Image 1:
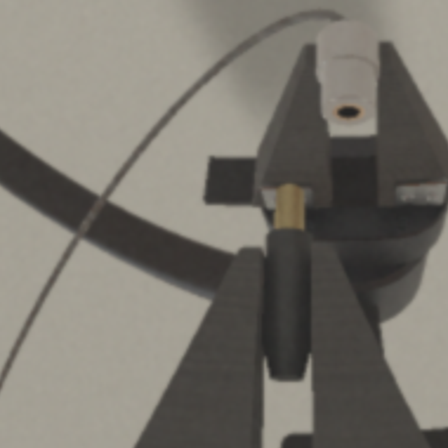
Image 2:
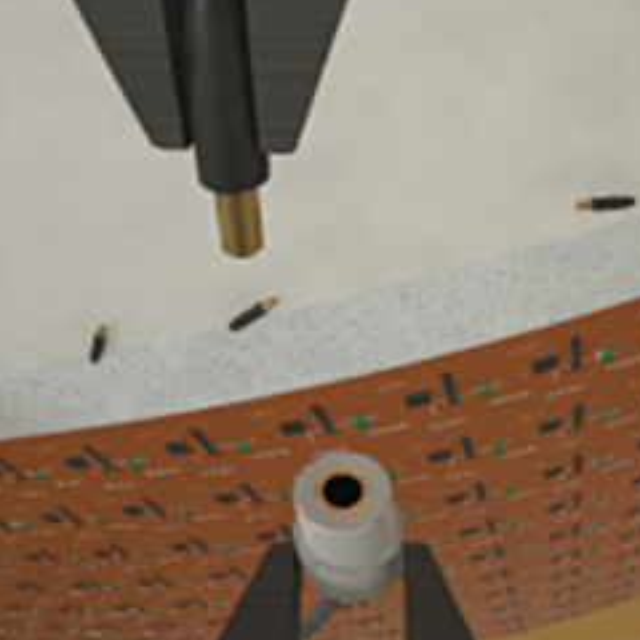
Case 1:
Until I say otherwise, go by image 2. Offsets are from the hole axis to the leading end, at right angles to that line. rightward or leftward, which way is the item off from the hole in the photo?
leftward

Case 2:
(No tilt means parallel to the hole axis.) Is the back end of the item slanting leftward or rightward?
It slants rightward.

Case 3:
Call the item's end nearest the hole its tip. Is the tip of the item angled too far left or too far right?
Too far left

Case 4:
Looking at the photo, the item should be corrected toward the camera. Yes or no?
Yes

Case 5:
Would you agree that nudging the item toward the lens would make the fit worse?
No

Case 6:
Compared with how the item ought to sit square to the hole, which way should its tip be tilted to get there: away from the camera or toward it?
Away from the camera

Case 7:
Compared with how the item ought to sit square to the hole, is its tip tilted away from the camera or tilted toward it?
Toward it
